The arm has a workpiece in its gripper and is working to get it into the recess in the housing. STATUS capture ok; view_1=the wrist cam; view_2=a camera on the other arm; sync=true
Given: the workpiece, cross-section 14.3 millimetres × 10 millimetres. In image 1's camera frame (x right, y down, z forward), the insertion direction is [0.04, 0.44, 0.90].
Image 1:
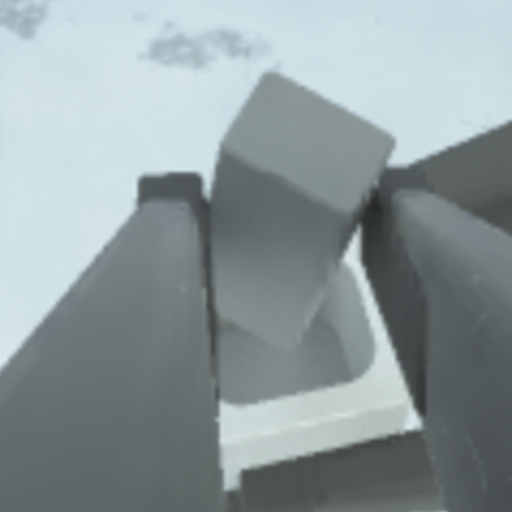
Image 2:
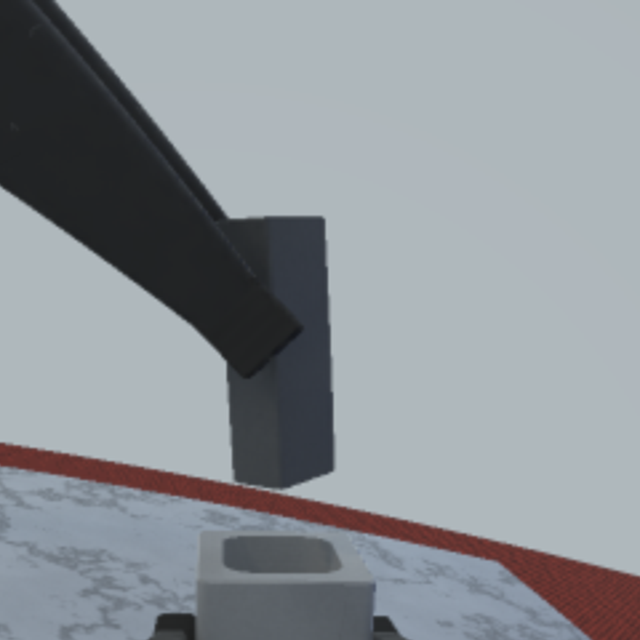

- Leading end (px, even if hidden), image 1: [257, 291]
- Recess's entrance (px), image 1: [280, 328]
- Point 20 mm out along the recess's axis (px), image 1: [291, 260]
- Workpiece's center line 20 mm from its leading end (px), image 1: [280, 224]
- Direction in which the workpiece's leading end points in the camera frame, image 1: [-0.03, 0.39, 0.92]
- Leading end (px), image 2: [285, 476]
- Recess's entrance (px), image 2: [280, 553]
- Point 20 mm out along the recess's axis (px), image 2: [283, 425]
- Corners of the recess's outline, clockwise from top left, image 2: [221, 535], [328, 536], [346, 574], [223, 572]
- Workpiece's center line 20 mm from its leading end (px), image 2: [278, 349]
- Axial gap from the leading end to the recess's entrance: 11.5 mm
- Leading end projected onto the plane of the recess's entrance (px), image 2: [283, 548]
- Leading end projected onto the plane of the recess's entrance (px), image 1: [253, 328]

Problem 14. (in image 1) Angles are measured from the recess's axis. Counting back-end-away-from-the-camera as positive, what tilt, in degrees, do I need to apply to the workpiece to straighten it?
2 degrees

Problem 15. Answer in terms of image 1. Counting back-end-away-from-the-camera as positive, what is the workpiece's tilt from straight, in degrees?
-2 degrees

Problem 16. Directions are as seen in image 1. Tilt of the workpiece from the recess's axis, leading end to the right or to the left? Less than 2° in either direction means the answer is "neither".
Left

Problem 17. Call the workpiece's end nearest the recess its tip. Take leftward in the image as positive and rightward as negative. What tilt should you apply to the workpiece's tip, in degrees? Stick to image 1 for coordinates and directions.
-5°

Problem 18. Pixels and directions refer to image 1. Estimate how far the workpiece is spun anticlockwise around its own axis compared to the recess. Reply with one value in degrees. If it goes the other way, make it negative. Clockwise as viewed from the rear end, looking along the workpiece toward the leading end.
-42

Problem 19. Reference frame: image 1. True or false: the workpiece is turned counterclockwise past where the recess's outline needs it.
False

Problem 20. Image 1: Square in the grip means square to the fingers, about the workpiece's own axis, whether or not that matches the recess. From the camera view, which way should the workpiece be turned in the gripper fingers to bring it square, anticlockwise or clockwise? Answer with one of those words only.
anticlockwise

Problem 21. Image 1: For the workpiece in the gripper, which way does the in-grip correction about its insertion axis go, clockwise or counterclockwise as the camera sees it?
counterclockwise
